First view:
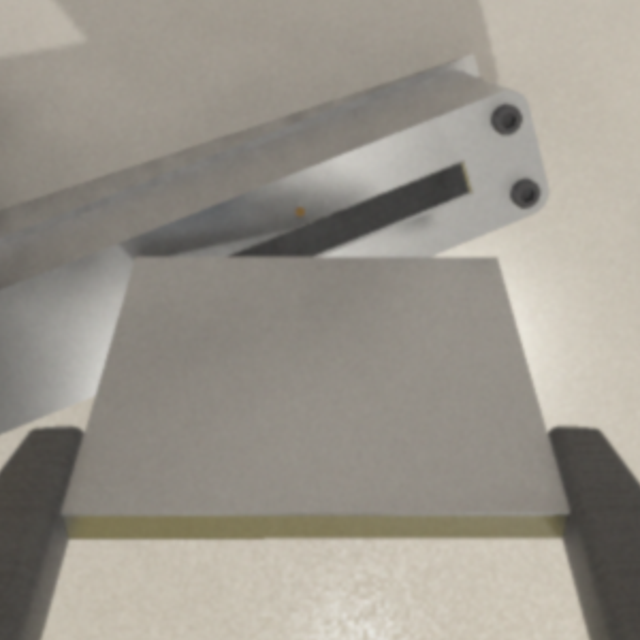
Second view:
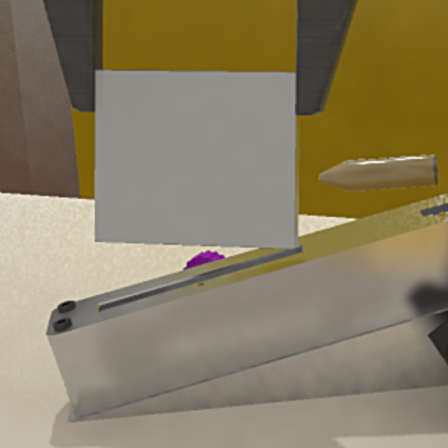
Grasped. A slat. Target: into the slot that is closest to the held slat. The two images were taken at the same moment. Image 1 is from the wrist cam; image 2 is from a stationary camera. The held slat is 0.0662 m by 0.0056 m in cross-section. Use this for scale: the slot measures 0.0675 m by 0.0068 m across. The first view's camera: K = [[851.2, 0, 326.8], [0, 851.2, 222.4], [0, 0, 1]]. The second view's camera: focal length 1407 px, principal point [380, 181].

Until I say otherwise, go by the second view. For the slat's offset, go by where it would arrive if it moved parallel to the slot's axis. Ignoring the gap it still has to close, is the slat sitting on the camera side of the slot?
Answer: No
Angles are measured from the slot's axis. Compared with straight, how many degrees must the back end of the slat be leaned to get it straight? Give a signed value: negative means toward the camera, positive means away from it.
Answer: -11°
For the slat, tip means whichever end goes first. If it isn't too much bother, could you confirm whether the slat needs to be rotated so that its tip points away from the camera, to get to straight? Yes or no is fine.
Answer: Yes
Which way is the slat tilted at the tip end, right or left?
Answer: Left
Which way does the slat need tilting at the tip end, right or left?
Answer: Right
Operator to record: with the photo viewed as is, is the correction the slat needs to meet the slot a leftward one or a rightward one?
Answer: Leftward
